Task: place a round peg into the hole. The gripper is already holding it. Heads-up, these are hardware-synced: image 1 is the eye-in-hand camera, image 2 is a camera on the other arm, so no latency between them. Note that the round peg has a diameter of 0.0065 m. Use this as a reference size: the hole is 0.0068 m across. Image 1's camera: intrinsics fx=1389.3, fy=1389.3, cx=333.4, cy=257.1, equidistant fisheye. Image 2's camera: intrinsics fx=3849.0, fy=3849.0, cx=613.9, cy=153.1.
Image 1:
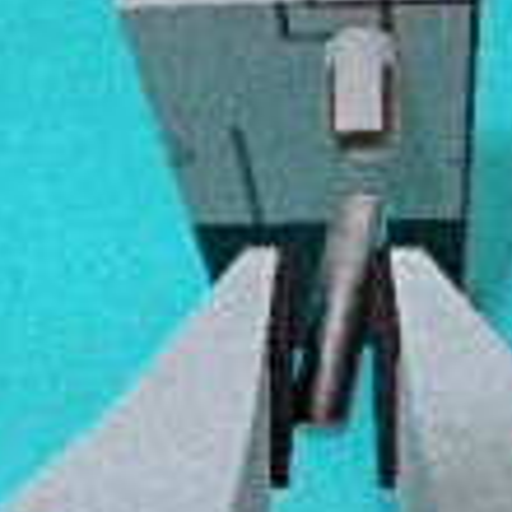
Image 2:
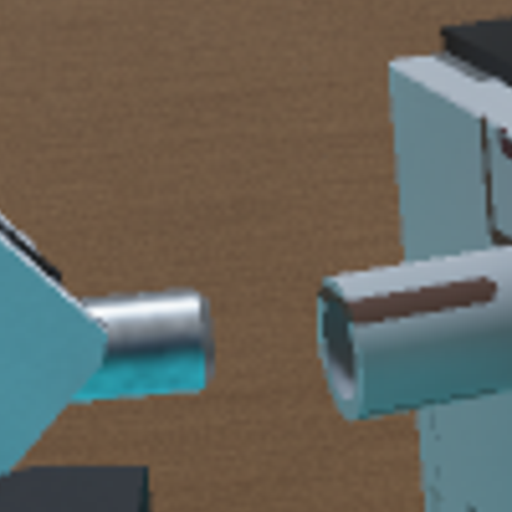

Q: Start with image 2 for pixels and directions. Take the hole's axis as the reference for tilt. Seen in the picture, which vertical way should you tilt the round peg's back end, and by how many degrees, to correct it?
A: Down, 5°

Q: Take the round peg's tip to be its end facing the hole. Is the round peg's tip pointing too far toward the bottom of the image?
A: Yes

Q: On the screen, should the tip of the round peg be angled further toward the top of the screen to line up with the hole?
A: Yes

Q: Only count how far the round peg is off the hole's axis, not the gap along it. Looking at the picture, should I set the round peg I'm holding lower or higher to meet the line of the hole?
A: lower

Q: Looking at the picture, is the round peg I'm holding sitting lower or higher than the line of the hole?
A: higher

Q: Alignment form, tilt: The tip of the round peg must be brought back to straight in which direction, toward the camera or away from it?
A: The tip must be brought back 10° away from the camera.

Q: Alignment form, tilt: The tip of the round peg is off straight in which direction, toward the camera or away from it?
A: The tip is off straight by 10° toward the camera.
